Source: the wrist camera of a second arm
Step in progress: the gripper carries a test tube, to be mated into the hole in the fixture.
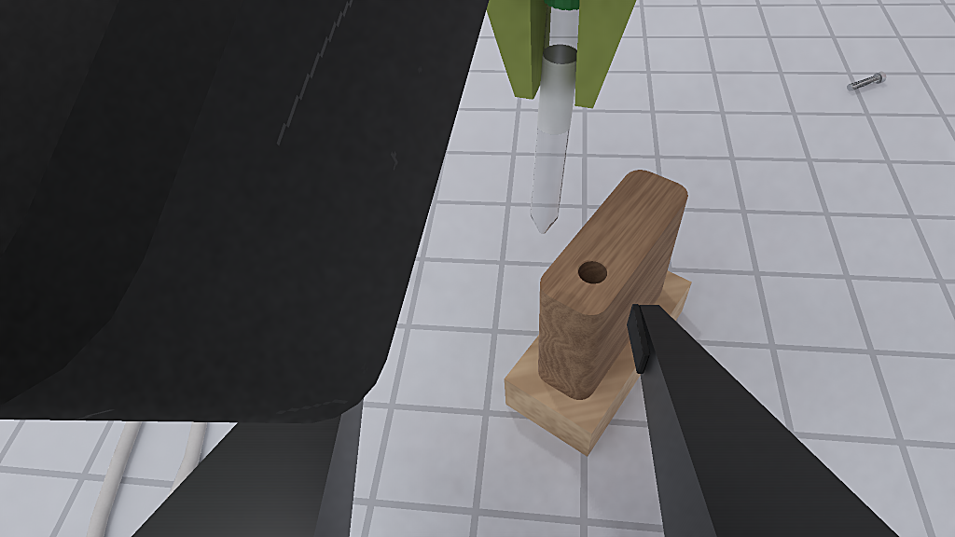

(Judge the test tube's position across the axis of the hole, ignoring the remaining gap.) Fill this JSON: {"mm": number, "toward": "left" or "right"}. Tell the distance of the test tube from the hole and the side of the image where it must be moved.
{"mm": 16, "toward": "right"}

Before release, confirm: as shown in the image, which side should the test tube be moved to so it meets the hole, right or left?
Right

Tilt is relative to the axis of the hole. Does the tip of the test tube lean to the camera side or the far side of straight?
It leans to the camera side, by 2.2°.

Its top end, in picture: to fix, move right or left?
left
